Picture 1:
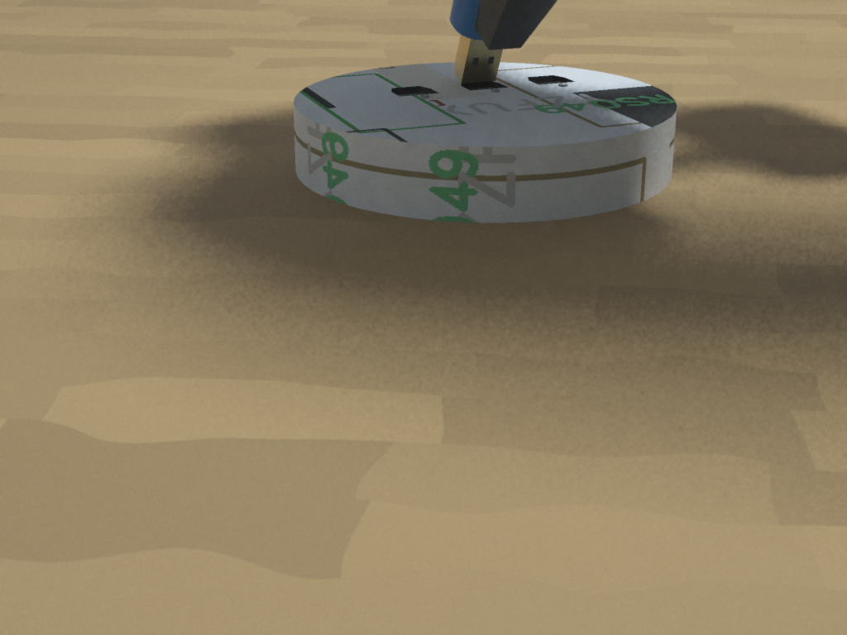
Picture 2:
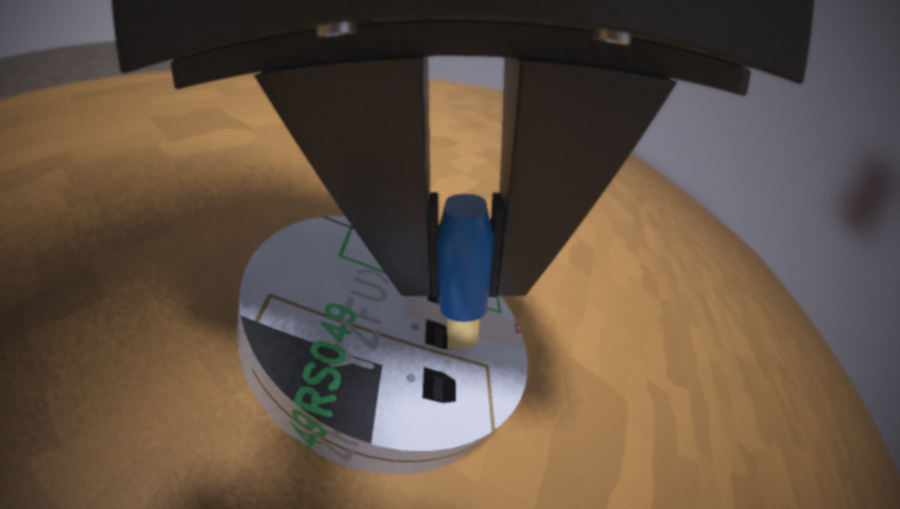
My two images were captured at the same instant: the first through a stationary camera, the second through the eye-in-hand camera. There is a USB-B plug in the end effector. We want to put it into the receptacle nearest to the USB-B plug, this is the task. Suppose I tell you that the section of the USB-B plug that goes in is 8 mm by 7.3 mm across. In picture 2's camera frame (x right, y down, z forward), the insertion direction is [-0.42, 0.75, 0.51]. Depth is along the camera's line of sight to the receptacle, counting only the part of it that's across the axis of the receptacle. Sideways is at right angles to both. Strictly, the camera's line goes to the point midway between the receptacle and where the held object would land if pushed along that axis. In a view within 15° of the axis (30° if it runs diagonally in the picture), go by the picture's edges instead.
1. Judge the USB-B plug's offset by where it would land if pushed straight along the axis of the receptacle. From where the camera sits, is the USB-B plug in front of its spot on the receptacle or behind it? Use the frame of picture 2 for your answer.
behind
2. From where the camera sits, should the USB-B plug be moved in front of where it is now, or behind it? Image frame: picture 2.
in front
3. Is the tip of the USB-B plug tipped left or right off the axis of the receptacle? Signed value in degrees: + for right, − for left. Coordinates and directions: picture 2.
22.3
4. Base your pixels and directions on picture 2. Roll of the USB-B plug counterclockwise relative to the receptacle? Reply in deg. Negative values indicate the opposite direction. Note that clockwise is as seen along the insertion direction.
-0.3
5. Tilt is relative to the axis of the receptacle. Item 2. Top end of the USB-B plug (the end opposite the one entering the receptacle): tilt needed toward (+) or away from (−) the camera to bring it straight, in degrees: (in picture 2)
-11.0°
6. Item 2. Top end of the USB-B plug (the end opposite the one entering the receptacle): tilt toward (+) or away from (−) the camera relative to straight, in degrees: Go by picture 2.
11.0°
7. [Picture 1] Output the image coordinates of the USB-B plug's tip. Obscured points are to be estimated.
(472, 73)
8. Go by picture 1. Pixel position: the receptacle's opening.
(481, 85)
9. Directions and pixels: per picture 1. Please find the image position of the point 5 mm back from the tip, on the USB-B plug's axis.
(476, 53)
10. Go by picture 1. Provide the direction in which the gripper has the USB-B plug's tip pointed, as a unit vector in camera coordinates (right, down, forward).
[-0.16, 0.70, 0.70]
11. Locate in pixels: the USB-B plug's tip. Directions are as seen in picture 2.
(462, 337)
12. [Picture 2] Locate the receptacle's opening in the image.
(440, 335)
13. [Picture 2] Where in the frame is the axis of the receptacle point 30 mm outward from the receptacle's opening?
(499, 243)
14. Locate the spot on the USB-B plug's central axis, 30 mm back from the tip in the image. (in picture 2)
(465, 235)
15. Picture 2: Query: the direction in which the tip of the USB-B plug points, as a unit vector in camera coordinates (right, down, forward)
[0.00, 0.82, 0.57]
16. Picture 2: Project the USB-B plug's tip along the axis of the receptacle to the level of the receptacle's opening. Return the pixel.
(459, 341)
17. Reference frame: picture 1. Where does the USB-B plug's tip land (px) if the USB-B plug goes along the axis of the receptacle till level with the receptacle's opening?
(472, 80)
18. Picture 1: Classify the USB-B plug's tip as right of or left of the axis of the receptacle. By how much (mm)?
left, 2.1 mm
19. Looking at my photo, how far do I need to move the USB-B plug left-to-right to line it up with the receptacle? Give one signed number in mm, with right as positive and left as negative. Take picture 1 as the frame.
+2.1 mm
